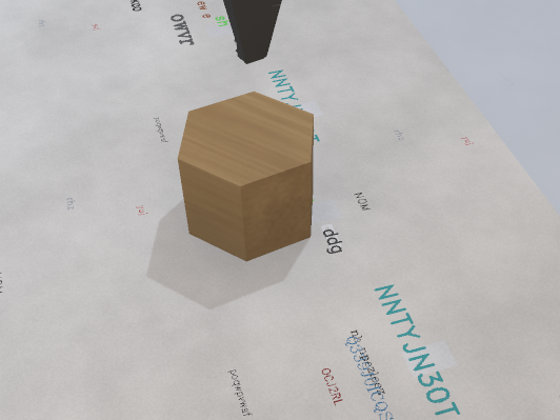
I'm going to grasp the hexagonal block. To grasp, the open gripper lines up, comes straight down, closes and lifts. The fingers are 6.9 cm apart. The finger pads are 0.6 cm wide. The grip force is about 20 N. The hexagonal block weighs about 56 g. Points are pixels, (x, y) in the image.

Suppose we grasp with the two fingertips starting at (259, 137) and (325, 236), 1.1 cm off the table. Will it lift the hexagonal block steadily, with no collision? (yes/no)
yes
